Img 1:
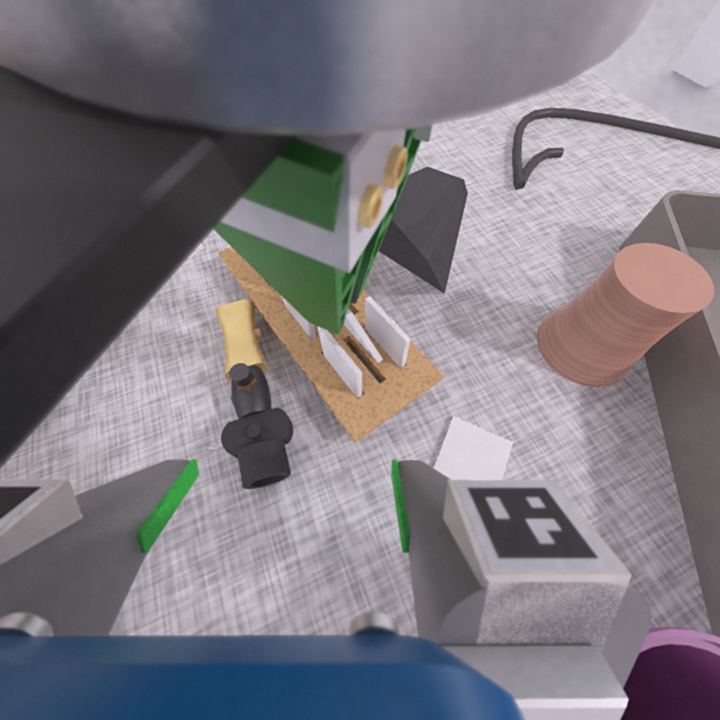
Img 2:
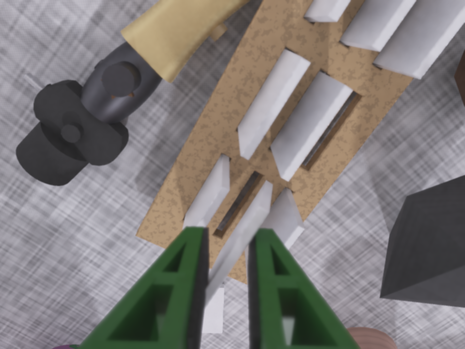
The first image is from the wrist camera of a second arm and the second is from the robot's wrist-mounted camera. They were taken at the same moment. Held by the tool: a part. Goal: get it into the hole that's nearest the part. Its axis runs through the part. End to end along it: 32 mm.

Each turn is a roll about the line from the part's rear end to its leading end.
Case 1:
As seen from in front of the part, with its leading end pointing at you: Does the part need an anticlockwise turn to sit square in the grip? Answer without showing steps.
No

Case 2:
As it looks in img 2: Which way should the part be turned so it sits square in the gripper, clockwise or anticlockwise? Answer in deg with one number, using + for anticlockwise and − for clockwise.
30

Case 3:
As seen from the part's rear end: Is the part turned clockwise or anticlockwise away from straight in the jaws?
Clockwise

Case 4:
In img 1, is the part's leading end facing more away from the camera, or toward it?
Away
